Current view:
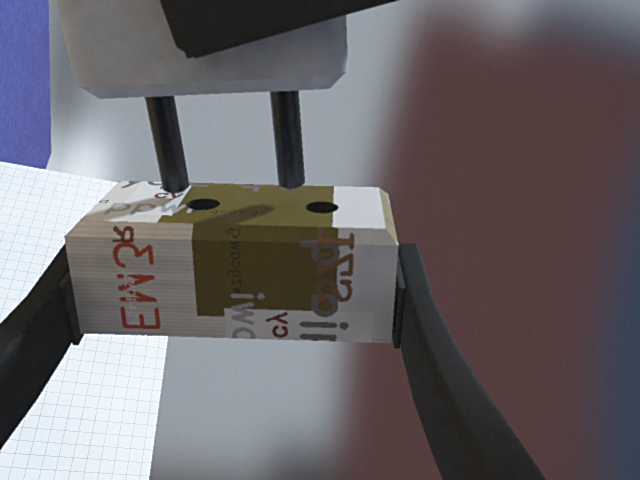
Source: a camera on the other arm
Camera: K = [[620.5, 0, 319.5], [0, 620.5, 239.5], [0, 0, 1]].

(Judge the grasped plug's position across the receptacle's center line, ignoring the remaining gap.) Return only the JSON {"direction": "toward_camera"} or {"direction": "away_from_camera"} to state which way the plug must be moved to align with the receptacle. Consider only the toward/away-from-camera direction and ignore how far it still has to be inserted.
{"direction": "toward_camera"}
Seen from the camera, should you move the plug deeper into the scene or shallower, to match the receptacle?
Shallower
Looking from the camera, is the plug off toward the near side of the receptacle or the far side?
Far side
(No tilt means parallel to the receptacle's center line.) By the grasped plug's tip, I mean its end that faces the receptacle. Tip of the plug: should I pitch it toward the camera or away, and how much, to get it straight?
Toward, 5°
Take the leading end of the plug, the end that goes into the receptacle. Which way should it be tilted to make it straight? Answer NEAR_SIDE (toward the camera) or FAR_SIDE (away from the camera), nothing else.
NEAR_SIDE
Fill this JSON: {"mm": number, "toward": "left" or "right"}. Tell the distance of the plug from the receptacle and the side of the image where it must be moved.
{"mm": 4.5, "toward": "right"}
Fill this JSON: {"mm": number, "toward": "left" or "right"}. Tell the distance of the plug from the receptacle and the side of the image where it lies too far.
{"mm": 4.5, "toward": "left"}
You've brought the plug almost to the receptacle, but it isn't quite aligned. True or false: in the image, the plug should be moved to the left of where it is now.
False
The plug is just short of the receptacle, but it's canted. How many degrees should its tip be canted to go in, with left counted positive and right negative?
+5°
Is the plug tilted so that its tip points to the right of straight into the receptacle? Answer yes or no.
yes
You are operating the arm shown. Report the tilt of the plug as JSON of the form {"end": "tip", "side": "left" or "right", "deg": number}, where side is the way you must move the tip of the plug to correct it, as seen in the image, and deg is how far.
{"end": "tip", "side": "left", "deg": 5}
